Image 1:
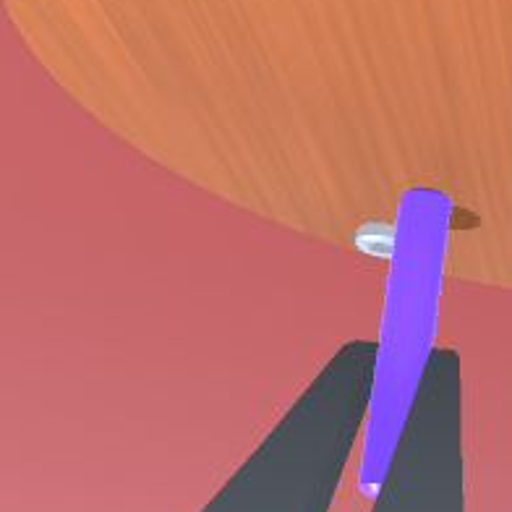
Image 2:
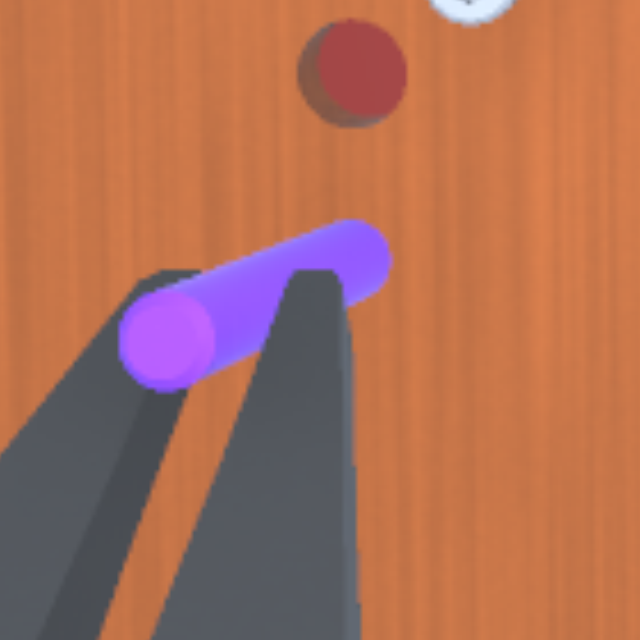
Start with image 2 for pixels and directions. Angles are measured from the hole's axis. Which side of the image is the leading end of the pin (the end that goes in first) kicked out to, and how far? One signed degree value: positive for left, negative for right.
-2°
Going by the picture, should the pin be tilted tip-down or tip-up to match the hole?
tip-up
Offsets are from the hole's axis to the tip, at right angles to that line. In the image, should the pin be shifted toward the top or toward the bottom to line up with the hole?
Toward the top
